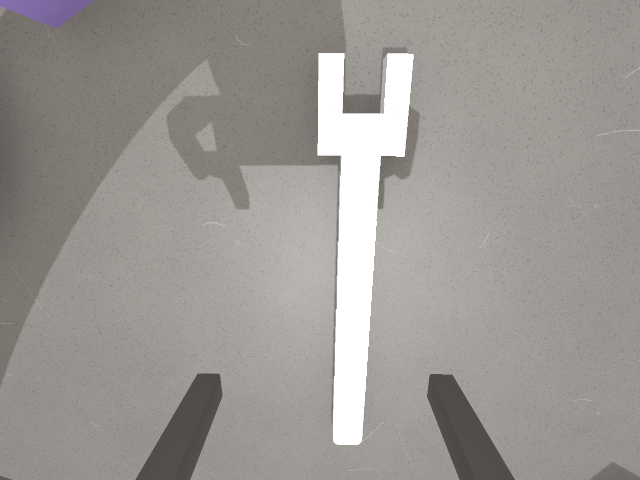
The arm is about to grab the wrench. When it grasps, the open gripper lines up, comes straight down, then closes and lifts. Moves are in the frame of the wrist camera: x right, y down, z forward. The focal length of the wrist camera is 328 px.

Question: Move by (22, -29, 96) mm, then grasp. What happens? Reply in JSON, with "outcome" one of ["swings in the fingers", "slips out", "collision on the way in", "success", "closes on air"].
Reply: {"outcome": "success"}

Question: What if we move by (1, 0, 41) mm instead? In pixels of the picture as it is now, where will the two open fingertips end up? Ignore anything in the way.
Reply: (250, 346) and (401, 346)

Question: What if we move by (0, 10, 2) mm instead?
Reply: (224, 412) and (427, 413)
